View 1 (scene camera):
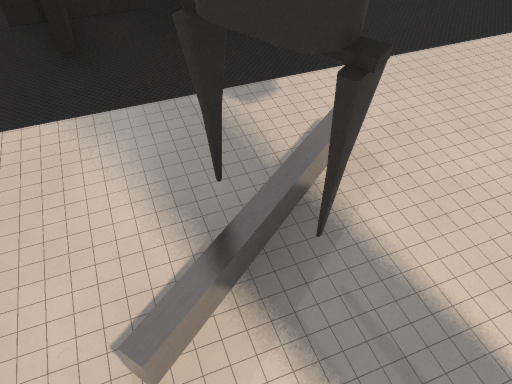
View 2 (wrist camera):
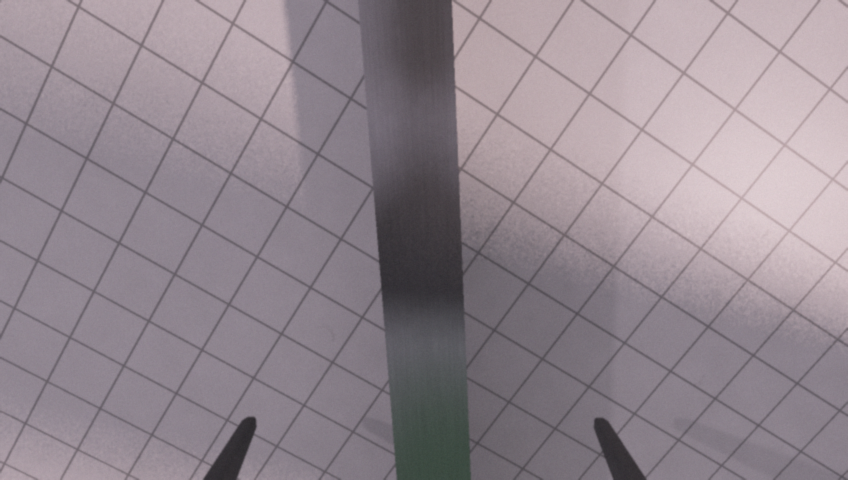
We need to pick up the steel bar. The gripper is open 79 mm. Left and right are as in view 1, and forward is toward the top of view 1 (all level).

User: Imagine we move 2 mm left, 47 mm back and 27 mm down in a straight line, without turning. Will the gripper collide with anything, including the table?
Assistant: Yes.
